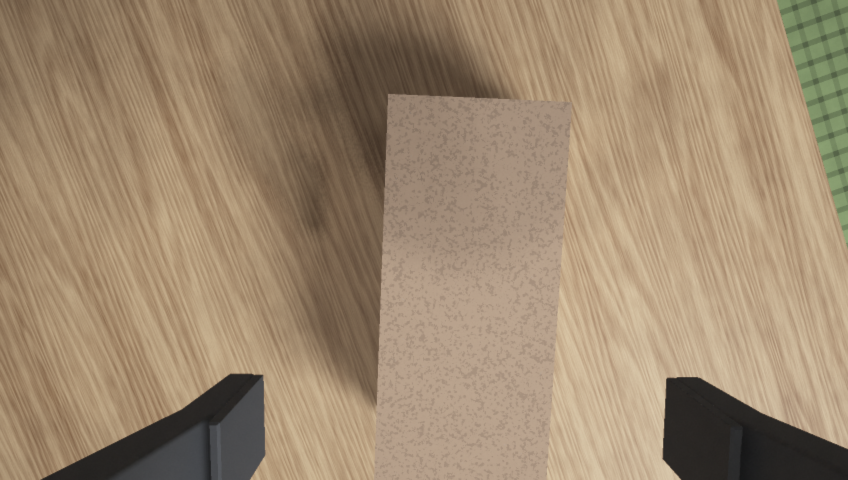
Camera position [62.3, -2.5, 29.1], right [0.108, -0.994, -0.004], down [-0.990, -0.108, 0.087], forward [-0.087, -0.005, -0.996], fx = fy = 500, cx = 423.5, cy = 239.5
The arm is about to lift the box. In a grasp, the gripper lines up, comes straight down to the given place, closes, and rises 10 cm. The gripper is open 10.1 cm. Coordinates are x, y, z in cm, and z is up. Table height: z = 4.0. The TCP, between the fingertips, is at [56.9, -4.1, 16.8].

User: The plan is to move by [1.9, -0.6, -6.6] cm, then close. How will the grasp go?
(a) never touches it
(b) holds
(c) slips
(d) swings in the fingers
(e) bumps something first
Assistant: a

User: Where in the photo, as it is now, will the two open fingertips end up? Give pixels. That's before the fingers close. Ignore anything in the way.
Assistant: [339, 293] and [603, 295]

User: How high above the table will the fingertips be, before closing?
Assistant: 6.2 cm
